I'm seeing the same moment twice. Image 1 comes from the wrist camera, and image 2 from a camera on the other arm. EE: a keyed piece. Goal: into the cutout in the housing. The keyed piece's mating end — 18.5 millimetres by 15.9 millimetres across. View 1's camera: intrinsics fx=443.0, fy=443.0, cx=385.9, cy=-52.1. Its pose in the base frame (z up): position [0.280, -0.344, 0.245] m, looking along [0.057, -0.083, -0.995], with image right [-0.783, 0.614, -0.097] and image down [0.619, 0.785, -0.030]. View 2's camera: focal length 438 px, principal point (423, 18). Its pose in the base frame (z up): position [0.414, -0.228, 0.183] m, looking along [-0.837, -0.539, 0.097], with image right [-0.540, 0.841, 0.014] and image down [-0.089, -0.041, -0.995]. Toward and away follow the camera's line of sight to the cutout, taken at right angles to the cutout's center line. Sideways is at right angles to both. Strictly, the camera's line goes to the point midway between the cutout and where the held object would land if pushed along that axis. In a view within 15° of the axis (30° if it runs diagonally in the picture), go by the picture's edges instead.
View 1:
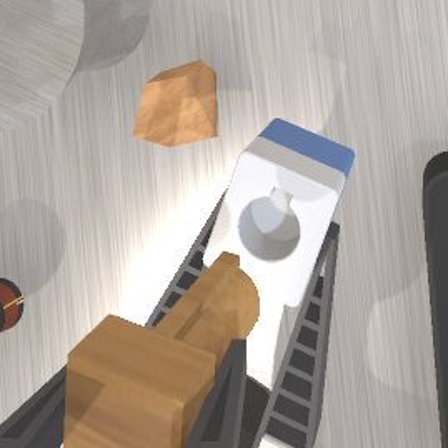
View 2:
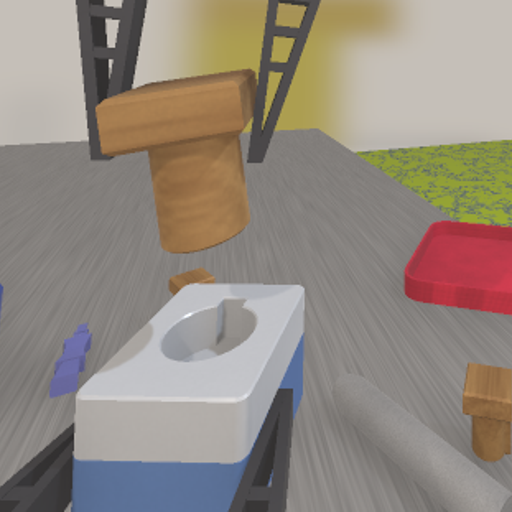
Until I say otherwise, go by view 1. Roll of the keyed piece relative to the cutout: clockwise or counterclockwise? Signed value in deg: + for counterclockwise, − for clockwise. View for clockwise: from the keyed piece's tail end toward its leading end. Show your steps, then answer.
Across its leading end, its midline runs from (202, 286) to (259, 306)
Matched to the cutout, that would run from (203, 279) to (258, 314)
So it's rolled about 15° counterclockwise
Answer: +15
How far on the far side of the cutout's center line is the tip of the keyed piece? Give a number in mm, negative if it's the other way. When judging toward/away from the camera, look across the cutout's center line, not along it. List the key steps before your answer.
View 1: leading end at (230, 296), cutout at (268, 229)
View 2: leading end at (207, 232), cutout at (210, 329)
Let g be the gap along the axis, d the offset away from view 1's camera, and s the offset to the right in view 1
s ≈ 0.4 mm
In view 1 it looks 14.0 mm out along the axis: 0.61 g + 0.79 d = 14.0
In view 2 it looks 16.3 mm out along the axis: 0.87 g - 0.4 d - 0.3 s = 16.3
Solving: g = 19.9 mm, d = 2.3 mm
Answer: +2.3
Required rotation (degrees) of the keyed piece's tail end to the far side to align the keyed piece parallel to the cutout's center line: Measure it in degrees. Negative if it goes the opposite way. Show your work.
Leading end at (230, 296)
20 mm back along its center line: (163, 385)
If it were straight, that would be at (177, 384)
The difference has a component of 10.9 px to the far side
At about 5.21 px/mm, that's 10.9 / 5.21 = 2.1 mm
Its tail end leans asin(2.1 / 20) = 6° that way, so its leading end points to the near side
Answer: -6
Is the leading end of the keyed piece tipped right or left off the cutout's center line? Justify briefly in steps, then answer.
Leading end at (230, 296)
20 mm back along its center line: (163, 385)
If it were straight, that would be at (177, 384)
The difference has a component of 11.8 px left
At about 5.69 px/mm, that's 11.8 / 5.69 = 2.1 mm
Its tail end leans asin(2.1 / 20) = 6° that way, so its leading end points right
Answer: Right
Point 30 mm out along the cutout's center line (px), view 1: (210, 325)
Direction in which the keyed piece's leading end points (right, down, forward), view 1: [0.26, -0.04, 0.96]
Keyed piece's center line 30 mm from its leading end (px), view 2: (187, 82)
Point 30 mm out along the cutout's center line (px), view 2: (214, 177)
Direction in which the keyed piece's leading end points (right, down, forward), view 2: [0.12, 0.99, 0.02]
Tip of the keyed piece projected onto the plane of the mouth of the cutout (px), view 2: (204, 337)
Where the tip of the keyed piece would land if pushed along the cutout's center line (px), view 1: (265, 237)
